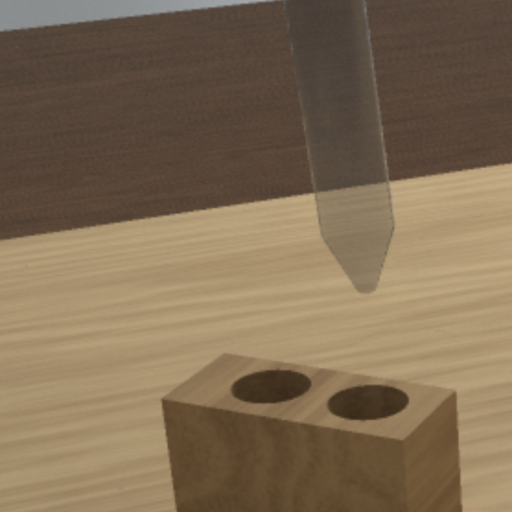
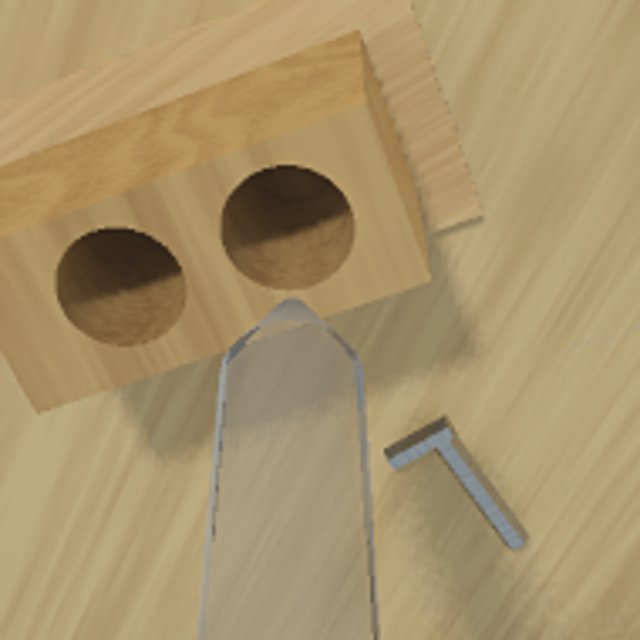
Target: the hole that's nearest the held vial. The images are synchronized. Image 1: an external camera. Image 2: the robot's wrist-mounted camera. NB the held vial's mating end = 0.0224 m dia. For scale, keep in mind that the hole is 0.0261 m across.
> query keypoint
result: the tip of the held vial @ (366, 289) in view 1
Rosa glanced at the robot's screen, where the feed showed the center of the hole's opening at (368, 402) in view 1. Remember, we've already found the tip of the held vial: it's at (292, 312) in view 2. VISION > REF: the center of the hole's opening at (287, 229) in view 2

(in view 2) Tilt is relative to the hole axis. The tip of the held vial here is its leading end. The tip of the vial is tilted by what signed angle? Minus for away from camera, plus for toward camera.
+5°

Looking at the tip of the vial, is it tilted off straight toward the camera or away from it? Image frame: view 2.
Toward
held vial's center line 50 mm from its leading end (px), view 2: (290, 506)
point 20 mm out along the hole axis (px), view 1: (363, 344)
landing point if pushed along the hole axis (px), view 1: (375, 402)
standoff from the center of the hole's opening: 38.2 mm
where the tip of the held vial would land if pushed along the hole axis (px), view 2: (296, 222)
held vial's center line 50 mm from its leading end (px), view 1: (344, 136)

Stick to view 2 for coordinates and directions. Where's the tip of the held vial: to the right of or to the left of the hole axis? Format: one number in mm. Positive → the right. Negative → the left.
1.6

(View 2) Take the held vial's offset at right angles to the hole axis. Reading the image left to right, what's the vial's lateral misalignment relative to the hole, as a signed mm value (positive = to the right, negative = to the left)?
+1.6 mm
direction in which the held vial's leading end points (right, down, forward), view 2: [0.00, -0.59, 0.81]
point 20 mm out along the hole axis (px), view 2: (285, 273)
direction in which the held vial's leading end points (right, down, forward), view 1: [0.08, 0.84, 0.53]

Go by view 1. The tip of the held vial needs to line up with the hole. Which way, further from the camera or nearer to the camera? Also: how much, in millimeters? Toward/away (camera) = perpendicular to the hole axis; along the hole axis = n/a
further, 0.4 mm

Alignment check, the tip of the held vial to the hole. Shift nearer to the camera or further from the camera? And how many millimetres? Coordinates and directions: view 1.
further, 0.4 mm
